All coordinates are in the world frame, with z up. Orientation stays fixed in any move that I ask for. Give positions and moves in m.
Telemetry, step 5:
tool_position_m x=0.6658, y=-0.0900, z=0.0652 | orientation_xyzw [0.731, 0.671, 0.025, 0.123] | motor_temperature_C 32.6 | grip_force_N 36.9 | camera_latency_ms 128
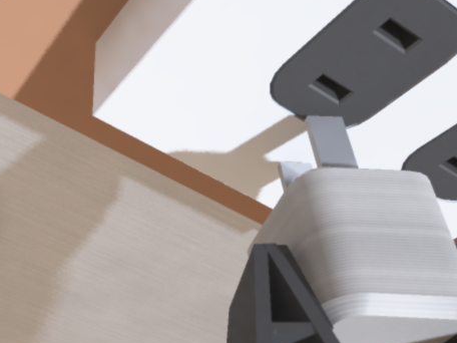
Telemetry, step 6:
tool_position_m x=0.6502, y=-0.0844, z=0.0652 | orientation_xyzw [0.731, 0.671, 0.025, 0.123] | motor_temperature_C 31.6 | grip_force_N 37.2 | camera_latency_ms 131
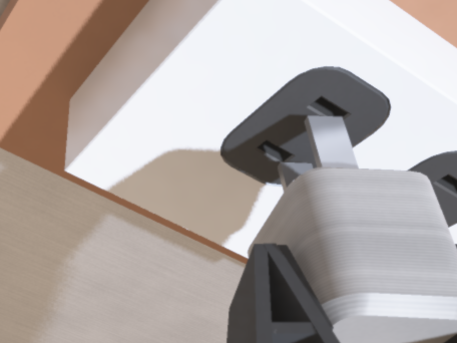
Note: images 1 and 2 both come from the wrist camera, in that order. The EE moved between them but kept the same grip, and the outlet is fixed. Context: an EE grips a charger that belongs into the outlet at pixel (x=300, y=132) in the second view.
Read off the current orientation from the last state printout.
[0.731, 0.671, 0.025, 0.123]

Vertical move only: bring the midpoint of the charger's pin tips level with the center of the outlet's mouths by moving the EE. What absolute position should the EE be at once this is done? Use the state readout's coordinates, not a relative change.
x=0.6502, y=-0.0844, z=0.0635

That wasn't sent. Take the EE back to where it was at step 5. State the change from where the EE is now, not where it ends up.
x=0.0156, y=-0.0056, z=0.0000
